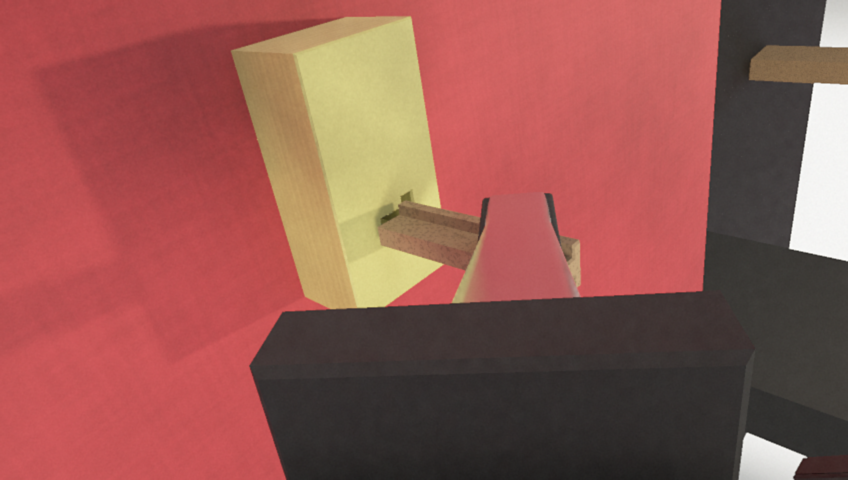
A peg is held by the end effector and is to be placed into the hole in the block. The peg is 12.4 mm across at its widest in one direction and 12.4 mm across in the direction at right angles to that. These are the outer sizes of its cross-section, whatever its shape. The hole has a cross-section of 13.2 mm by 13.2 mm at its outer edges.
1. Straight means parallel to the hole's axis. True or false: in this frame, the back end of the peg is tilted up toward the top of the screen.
True
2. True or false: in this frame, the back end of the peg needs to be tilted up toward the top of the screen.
False
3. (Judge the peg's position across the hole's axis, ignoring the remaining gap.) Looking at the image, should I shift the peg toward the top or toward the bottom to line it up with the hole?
Shift it toward the top of the image.
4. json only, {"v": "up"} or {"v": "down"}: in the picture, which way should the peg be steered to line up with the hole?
{"v": "up"}
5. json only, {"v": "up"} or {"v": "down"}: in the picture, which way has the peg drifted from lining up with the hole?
{"v": "down"}
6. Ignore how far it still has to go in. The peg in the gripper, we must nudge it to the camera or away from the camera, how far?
Away from the camera, 4 mm.
